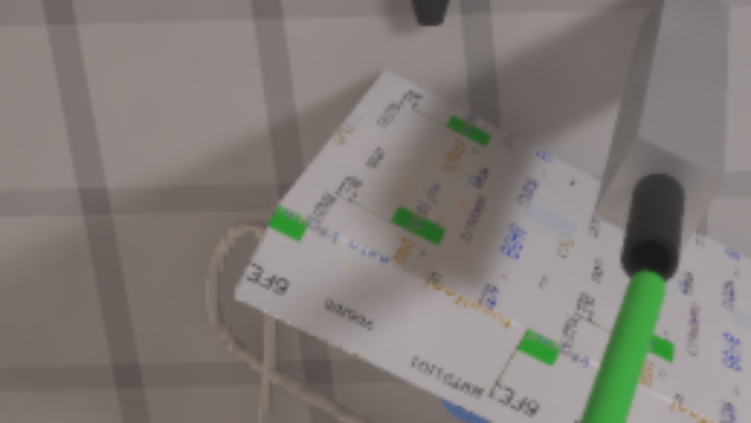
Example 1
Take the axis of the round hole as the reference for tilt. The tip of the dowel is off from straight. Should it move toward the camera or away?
away
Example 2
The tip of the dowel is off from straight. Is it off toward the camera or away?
toward
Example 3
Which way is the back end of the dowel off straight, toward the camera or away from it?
Away from the camera, by 10°.
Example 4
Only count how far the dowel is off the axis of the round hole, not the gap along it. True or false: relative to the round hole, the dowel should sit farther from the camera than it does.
False
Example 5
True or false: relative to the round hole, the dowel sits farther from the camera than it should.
True
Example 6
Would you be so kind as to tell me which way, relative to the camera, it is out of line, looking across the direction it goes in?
Away from the camera
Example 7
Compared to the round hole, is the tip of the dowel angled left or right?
Right.
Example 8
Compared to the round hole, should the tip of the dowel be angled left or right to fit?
Left.
